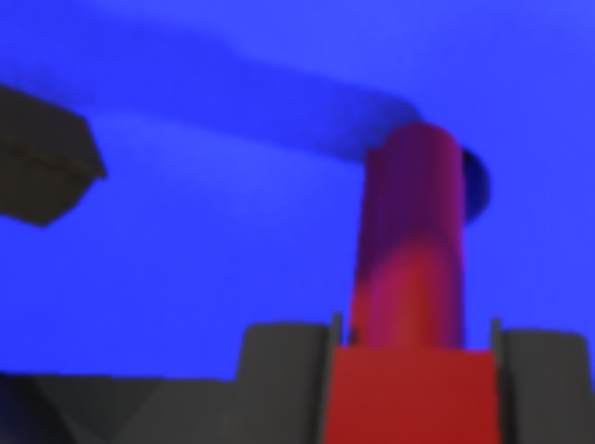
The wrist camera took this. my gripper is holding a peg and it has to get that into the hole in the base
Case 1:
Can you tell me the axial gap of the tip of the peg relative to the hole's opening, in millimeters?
4

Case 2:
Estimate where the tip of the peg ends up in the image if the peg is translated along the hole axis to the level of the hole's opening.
(421, 146)

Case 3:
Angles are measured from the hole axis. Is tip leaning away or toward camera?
toward

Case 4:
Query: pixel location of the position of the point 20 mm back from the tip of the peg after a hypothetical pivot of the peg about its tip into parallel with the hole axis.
(417, 226)

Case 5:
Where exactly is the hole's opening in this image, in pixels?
(442, 187)

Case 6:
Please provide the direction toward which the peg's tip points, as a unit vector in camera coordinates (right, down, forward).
[0.02, -0.57, 0.82]

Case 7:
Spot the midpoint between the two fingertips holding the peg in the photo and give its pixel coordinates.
(415, 350)

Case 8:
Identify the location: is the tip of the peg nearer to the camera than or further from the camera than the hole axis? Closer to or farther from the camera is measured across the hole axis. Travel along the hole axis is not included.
Nearer

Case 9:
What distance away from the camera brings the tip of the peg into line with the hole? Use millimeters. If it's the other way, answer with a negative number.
5
